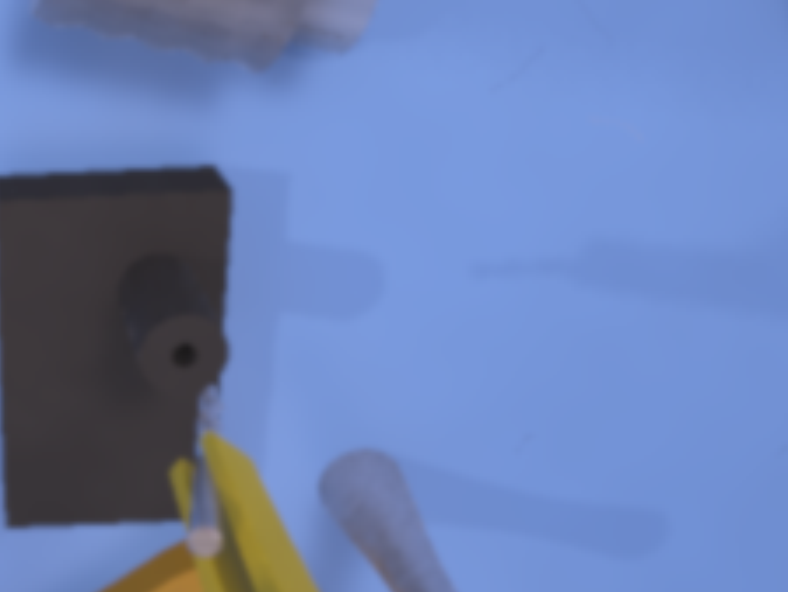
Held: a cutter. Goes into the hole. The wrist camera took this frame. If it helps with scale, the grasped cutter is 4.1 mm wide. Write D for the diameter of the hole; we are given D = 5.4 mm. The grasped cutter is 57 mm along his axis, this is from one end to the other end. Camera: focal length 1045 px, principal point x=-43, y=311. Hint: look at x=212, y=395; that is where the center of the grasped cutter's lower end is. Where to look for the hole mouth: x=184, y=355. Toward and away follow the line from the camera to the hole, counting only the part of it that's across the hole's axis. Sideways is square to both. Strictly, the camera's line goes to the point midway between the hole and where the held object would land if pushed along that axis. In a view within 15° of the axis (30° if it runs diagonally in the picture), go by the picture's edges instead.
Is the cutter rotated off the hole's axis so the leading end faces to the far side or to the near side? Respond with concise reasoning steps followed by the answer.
Leading end at x=212, y=395
50 mm back along its center line: x=206, y=519
If it were straight, that would be at x=297, y=591
The difference has a component of 85.3 px to the near side
At about 6.21 px/mm, that's 85.3 / 6.21 = 13.7 mm
Its back end leans asin(13.7 / 50) = 16° that way, so its leading end points to the far side
So: Far side
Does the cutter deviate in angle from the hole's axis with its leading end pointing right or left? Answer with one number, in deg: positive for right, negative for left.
8
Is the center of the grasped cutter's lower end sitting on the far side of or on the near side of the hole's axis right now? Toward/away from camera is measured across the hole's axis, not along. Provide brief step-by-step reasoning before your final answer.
Leading end at x=212, y=395, hole at x=184, y=355
Gap along the axis ≈ 30.4 mm
Pushed straight in, it lands at x=178, y=318
Its miss has a component of 36.4 px to the near side
Scale that way ≈ 4.39 px/mm
Offset = 36.4 / 4.39 = 8.3 mm
So: Near side
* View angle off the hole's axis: 30 deg
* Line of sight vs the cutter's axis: 18 deg
